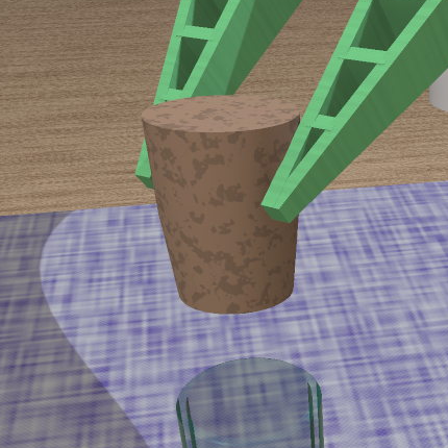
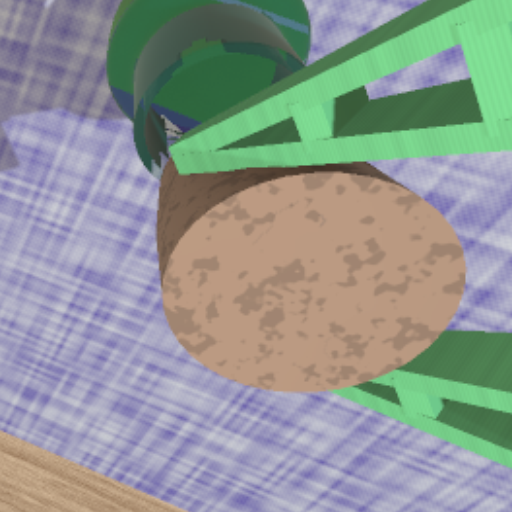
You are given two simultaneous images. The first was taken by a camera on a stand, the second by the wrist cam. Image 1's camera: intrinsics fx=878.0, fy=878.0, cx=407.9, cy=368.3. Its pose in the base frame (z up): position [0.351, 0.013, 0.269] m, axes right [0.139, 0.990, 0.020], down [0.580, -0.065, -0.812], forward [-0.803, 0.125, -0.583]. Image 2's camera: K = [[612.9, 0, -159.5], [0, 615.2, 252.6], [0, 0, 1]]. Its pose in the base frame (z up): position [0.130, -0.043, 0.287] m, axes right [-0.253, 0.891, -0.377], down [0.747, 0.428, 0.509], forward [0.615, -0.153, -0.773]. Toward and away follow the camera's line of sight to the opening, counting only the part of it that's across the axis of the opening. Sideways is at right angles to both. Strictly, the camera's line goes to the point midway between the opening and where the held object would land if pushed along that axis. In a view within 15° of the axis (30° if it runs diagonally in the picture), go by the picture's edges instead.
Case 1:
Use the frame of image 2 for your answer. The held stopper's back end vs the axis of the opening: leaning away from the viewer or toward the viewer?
Toward
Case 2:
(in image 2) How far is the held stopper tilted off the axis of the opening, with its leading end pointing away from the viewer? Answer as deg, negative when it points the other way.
+4
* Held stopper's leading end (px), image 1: [236, 289]
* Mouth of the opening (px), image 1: [249, 398]
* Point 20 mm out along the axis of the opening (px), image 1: [242, 331]
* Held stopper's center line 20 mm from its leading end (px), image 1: [229, 206]
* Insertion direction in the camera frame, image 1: [-0.02, 0.81, 0.58]
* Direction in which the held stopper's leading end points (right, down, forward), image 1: [-0.02, 0.87, 0.49]
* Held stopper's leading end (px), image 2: [237, 185]
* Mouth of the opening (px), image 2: [222, 124]
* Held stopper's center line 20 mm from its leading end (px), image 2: [263, 228]
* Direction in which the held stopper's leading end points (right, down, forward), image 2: [0.34, -0.43, 0.84]
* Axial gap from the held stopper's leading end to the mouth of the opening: 31.8 mm
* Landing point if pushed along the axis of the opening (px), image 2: [220, 125]
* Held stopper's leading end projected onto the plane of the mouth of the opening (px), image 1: [248, 398]
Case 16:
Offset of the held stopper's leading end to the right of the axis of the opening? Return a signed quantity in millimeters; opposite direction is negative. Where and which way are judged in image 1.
-0.3
